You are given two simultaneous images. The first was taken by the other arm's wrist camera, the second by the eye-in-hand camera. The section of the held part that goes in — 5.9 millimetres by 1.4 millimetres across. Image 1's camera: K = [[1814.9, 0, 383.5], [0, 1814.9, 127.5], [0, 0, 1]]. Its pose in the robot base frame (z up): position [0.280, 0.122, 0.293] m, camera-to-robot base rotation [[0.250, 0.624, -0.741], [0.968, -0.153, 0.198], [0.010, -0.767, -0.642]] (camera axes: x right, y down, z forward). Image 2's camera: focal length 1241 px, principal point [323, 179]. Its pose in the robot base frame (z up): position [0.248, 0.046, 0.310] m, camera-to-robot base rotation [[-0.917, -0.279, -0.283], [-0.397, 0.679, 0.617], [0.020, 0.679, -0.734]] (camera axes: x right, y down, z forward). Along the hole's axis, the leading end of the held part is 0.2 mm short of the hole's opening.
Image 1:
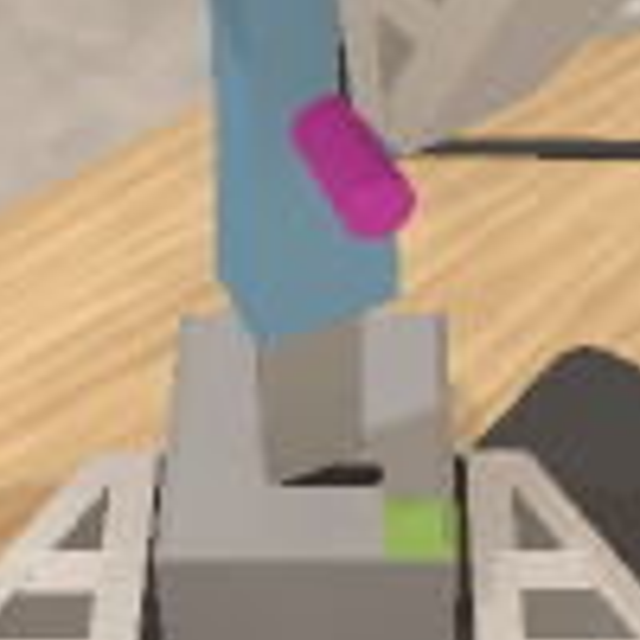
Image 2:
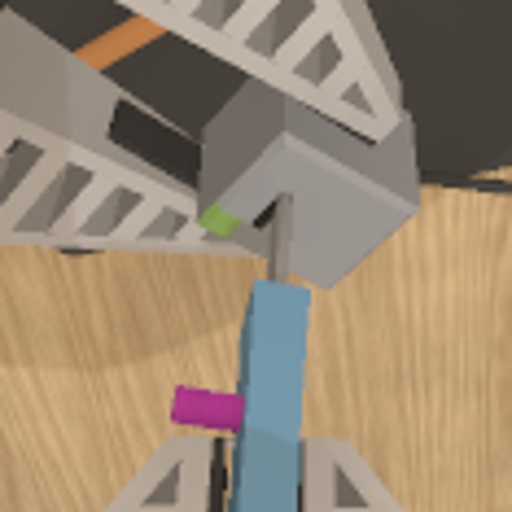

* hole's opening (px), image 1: [329, 474]
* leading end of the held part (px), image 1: [311, 462]
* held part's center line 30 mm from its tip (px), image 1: [303, 75]
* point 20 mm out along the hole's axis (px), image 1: [326, 226]
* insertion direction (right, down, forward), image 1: [-0.01, 0.76, 0.65]
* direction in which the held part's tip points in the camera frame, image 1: [-0.01, 0.73, 0.68]
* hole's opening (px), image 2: [270, 211]
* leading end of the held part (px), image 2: [281, 210]
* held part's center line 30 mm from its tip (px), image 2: [266, 426]
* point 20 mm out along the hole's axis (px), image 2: [266, 349]
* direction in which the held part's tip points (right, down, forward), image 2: [0.02, -0.66, 0.75]
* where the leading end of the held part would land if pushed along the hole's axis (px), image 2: [281, 209]
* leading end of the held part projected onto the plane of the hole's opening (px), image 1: [311, 464]
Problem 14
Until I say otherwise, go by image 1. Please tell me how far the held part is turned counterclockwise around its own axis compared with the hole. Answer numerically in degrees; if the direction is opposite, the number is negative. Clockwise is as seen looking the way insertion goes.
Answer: 24.4
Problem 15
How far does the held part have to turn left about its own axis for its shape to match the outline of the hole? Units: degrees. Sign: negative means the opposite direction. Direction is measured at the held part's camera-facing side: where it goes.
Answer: 24.4
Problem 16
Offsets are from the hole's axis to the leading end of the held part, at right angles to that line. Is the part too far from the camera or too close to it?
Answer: Too far from the camera, by 0.8 mm.
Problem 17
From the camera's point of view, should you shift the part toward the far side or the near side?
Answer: The near side
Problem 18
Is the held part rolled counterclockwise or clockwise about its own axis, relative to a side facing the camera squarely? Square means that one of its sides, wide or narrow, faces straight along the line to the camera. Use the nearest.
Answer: counterclockwise
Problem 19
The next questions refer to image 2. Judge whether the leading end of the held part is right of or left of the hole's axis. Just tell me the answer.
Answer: right
